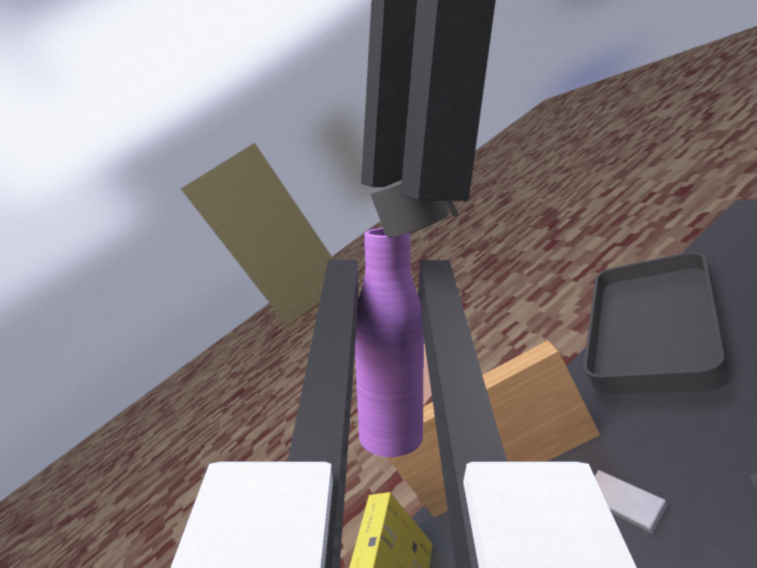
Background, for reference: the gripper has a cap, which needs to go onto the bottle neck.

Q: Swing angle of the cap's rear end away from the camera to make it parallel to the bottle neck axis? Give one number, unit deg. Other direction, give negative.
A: -1

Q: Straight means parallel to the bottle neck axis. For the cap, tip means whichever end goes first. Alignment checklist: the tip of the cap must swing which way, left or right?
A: left

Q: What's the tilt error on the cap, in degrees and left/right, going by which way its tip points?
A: 19° right

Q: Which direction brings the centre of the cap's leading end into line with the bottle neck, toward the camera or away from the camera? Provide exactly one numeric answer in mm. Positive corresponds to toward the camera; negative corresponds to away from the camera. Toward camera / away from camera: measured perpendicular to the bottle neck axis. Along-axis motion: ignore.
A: -7.2

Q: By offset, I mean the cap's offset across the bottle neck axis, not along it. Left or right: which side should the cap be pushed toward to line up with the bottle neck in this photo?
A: left
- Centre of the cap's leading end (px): (417, 225)
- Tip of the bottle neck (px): (387, 232)
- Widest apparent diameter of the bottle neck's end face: 45 px
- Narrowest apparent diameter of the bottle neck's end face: 8 px
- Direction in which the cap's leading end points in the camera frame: [0.36, 0.90, 0.25]
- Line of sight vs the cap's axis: 81°
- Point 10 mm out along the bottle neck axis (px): (386, 197)
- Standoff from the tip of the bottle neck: 3.1 mm
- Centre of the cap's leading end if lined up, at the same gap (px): (387, 221)
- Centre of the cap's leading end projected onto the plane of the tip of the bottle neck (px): (417, 236)
